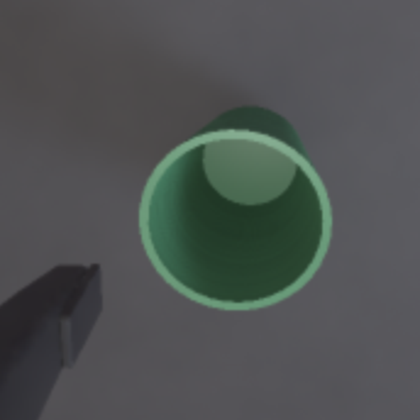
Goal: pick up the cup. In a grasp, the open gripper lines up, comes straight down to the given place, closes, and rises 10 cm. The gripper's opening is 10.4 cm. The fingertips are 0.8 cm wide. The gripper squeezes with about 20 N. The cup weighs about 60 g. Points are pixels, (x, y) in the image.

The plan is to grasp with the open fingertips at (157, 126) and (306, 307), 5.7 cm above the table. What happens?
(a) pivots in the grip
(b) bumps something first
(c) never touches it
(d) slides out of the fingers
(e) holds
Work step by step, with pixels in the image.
Way in: clear.
The fingers overlap it by 2.7 cm from their tips.
Width at the pads: 7.1 cm
Once gripped, the pads press on it about 10° from head-on.
Weight: about 60 g
Center of mass: (244, 184), 0.9 cm horizontally from the middle of where it's gripped
The pads can hold that.
Answer: e
